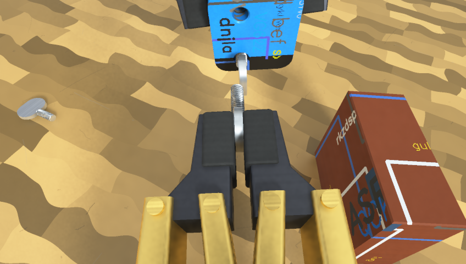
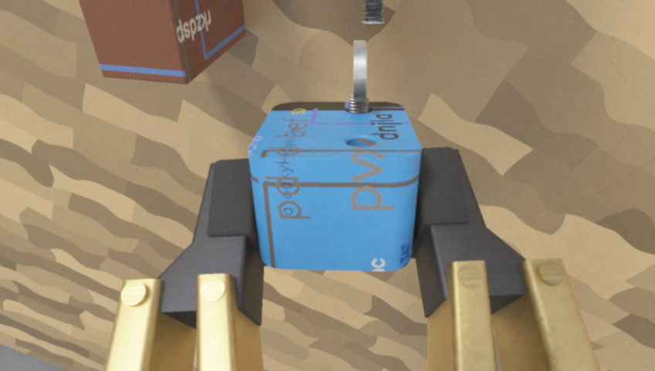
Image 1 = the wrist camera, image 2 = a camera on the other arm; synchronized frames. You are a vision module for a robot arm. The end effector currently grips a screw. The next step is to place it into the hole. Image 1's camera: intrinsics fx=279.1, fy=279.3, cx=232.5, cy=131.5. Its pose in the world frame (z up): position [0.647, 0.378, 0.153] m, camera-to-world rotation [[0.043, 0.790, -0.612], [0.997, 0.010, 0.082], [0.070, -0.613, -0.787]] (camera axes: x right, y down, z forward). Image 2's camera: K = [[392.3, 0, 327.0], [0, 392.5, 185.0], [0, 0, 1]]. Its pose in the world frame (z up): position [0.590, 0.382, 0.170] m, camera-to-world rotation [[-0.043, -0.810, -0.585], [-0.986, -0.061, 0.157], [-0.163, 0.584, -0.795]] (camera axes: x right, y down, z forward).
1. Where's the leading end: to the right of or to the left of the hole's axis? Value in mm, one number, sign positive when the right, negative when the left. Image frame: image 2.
1.8
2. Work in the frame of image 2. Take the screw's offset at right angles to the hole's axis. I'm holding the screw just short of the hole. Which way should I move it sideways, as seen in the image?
Left.
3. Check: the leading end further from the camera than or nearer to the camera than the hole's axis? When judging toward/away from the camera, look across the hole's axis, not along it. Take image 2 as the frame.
Further
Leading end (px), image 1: [237, 87]
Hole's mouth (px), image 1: [240, 15]
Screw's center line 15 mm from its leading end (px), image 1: [238, 122]
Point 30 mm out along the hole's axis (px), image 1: [244, 79]
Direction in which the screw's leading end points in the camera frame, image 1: [-0.02, -0.88, 0.47]
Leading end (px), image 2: [373, 23]
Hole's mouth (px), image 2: [361, 140]
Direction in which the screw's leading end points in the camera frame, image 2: [0.01, 0.90, 0.45]
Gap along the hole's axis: 20.9 mm
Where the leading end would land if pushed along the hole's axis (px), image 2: [369, 117]
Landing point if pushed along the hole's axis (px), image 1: [235, 47]
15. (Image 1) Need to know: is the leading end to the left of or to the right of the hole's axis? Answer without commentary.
Left
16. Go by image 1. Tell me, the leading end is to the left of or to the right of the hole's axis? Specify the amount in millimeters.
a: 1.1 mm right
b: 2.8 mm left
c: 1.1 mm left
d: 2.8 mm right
b
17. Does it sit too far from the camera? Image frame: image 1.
Yes.
